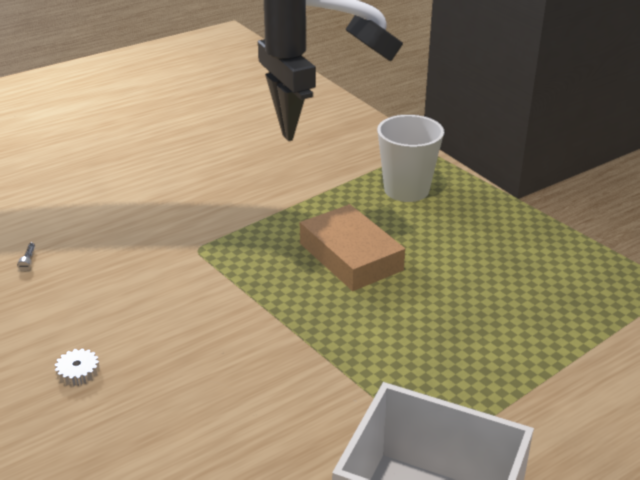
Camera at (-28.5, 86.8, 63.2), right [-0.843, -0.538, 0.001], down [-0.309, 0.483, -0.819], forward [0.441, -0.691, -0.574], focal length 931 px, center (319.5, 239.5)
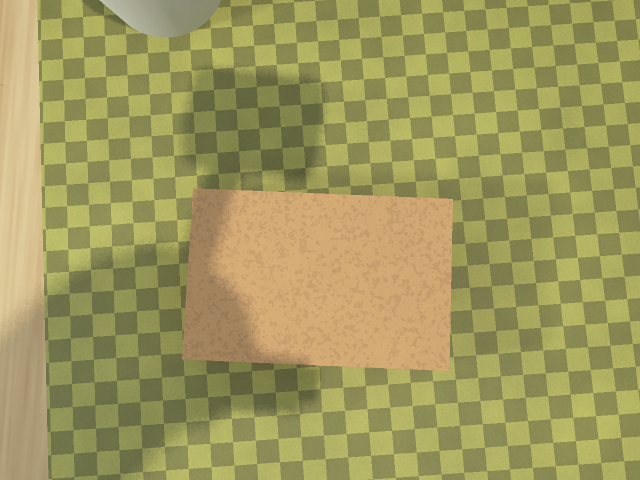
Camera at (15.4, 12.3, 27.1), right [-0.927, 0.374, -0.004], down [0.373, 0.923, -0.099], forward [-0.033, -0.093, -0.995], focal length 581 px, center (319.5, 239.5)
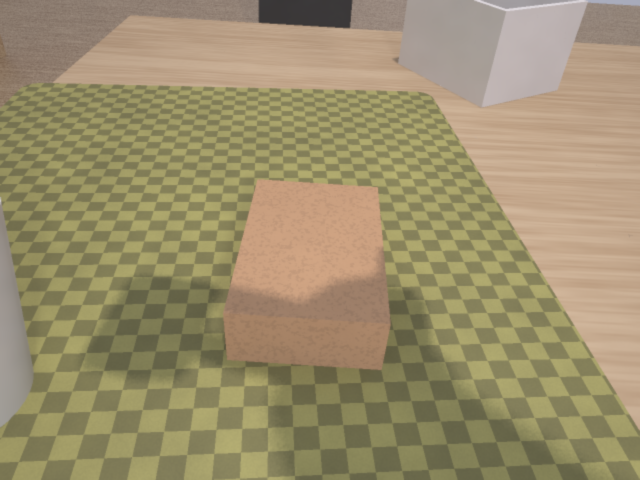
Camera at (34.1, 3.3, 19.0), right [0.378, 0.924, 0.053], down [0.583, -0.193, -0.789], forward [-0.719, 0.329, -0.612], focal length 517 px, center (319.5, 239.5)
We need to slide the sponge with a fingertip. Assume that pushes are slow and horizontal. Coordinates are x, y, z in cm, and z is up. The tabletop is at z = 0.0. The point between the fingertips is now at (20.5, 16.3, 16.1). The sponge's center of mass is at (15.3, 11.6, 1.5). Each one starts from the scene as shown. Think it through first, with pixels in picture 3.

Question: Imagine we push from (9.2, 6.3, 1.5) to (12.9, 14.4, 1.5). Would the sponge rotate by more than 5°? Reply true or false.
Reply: Center of mass: (311, 262)
Path: (187, 217) to (342, 227)
Looking along the push, its line passes 3.3 cm left of the center of mass.
Pushing on the left turns it clockwise.
Answer: true

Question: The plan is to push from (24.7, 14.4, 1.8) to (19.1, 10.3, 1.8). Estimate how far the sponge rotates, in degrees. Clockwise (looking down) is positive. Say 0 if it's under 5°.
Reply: Center of mass: (311, 262)
Path: (462, 385) to (317, 314)
Looking along the push, its line passes 3.3 cm left of the center of mass.
Pushing on the left turns it clockwise.
Answer: 24
